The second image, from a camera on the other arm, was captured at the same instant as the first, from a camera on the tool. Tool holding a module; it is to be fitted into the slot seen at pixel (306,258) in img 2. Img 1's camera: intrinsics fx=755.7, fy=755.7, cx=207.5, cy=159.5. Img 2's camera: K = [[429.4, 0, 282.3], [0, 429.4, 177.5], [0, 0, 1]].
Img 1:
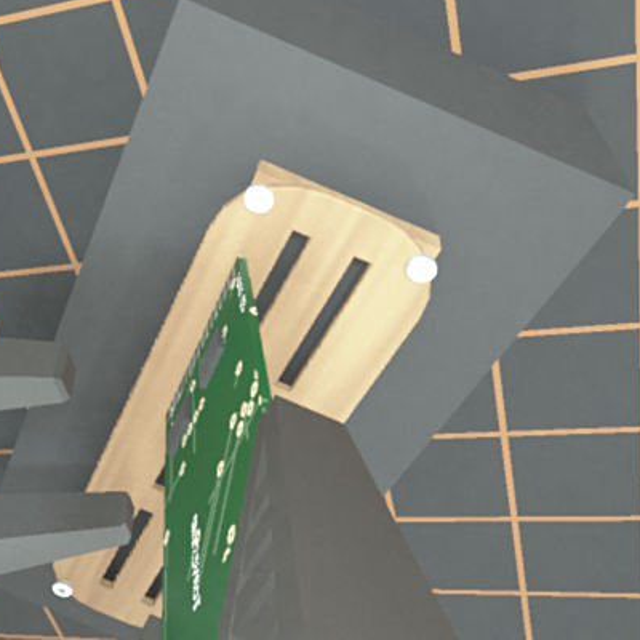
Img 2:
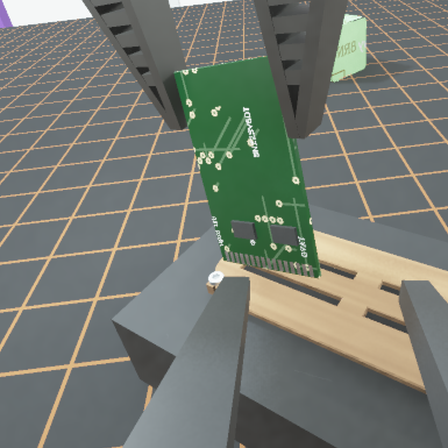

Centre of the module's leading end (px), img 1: (204, 338)
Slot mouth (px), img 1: (319, 329)
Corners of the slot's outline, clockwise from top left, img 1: (354, 257), (372, 264), (289, 393), (273, 386)
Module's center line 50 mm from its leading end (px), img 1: (220, 599)
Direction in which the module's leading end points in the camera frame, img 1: [-0.04, -0.36, 0.93]
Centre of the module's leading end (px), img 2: (269, 268)
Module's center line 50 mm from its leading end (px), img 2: (230, 97)
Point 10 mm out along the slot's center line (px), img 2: (304, 236)
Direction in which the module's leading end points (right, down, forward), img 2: [0.19, 0.93, 0.31]
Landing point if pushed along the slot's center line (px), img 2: (274, 301)
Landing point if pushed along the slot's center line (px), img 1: (218, 287)
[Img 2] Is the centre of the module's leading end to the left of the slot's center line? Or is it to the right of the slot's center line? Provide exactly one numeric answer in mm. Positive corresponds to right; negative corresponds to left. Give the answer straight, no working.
-12
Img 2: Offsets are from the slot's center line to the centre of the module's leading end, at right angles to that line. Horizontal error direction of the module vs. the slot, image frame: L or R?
L
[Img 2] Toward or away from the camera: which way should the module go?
Away from the camera
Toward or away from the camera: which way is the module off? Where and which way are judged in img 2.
Toward the camera
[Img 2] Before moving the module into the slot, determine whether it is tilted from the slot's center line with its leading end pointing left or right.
Right
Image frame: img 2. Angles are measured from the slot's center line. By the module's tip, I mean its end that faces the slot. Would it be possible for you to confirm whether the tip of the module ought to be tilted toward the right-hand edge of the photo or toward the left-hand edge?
It ought to be tilted toward the left-hand edge.
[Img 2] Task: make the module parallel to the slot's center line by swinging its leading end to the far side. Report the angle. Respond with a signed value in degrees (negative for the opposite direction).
+14
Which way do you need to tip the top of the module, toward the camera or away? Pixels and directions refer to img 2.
toward
